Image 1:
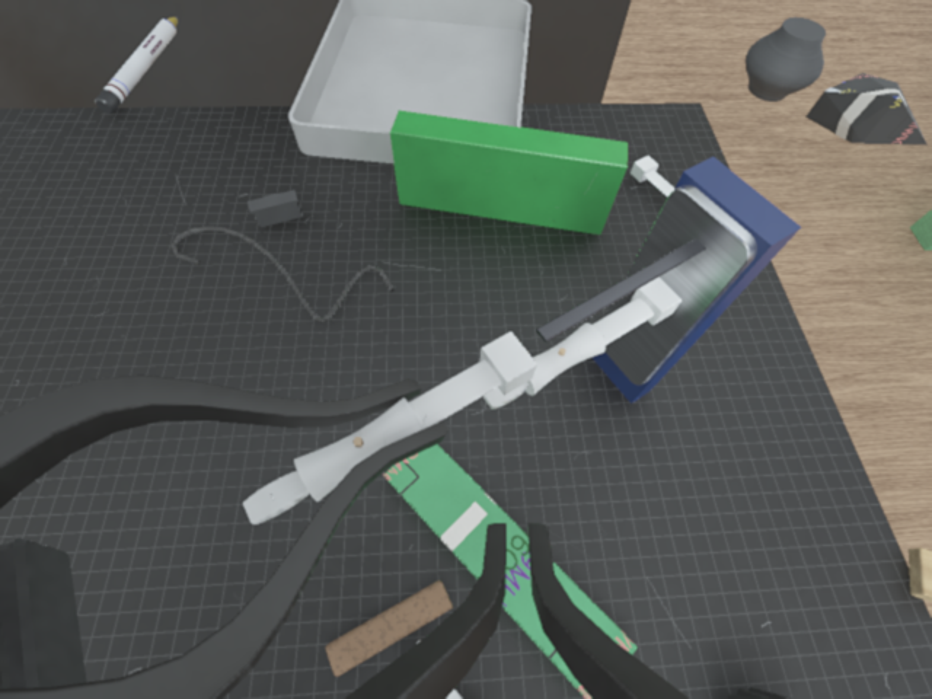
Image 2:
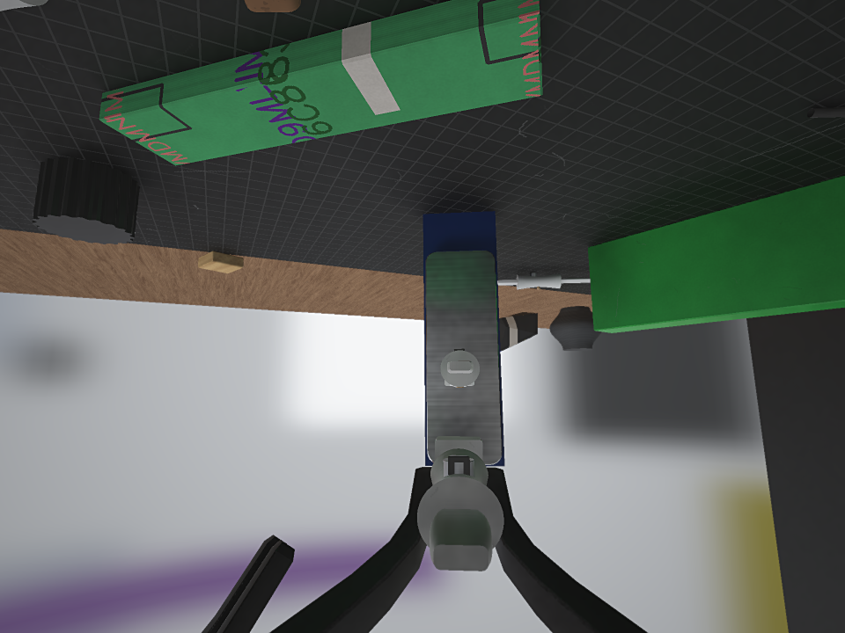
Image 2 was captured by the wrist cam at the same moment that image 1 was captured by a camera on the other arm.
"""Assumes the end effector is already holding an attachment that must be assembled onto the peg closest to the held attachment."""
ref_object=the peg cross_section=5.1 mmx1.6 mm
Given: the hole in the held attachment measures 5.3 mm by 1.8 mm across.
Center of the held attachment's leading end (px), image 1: [522, 355]
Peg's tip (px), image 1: [541, 335]
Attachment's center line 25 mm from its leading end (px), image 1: [448, 397]
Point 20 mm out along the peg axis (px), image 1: [483, 368]
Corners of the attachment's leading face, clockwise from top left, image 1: [511, 330], [537, 364], [532, 378], [507, 346]
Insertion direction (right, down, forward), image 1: [0.84, -0.47, 0.27]
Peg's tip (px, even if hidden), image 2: [461, 461]
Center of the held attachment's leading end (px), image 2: [458, 452]
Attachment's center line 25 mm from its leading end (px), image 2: [459, 467]
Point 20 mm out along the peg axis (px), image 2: [462, 473]
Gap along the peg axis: 7 mm
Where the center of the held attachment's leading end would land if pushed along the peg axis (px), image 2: [458, 449]
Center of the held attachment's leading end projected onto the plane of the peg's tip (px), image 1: [541, 343]
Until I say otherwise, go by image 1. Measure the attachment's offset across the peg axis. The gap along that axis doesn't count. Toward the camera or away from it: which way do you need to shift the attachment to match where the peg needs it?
Toward
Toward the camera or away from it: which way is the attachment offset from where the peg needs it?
Away
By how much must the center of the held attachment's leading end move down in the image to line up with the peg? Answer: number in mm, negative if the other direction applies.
-2
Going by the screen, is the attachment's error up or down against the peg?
The error is down on the screen.
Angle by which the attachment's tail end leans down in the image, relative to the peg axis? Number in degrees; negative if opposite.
0.0
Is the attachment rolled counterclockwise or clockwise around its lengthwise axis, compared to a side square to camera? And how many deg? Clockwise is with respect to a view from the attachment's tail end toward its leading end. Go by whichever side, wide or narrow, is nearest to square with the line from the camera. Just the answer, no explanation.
20.2° counterclockwise
